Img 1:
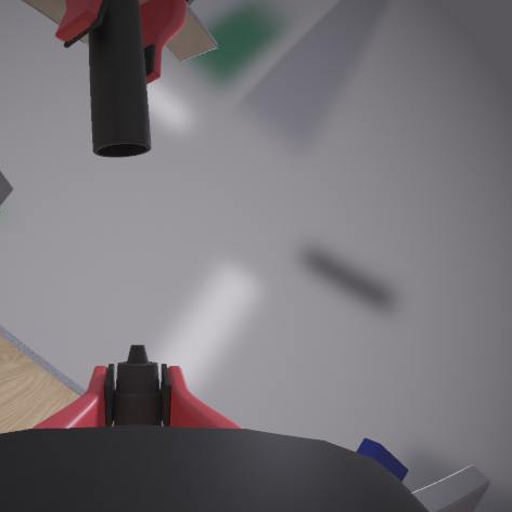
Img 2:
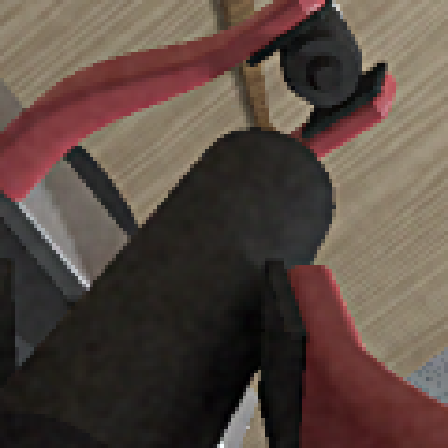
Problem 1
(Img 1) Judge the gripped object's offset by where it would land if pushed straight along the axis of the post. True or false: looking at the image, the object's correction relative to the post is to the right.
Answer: True

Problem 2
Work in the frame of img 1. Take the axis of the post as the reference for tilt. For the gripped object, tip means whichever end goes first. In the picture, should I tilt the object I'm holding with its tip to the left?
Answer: Yes

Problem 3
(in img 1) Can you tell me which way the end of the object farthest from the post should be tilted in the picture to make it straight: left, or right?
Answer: Right

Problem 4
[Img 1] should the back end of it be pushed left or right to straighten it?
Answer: right

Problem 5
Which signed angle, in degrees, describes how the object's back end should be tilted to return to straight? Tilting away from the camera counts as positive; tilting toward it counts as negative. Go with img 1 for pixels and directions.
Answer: +17°

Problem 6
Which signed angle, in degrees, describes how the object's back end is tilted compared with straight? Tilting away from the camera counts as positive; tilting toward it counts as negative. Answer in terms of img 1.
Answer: -17°

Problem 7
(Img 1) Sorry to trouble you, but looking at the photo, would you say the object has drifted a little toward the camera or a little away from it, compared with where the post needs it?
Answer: toward

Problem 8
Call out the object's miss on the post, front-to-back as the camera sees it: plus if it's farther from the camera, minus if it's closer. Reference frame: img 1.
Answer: -9.9 mm

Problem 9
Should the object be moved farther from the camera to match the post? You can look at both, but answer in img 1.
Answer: Yes
